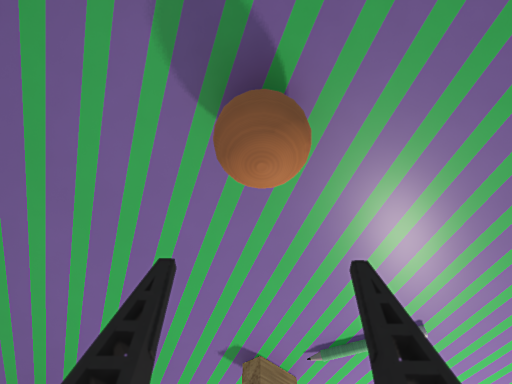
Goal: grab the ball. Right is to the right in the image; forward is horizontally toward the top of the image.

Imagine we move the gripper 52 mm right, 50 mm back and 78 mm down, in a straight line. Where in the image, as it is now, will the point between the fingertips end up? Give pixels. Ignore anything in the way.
(349, 220)

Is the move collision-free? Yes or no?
Yes
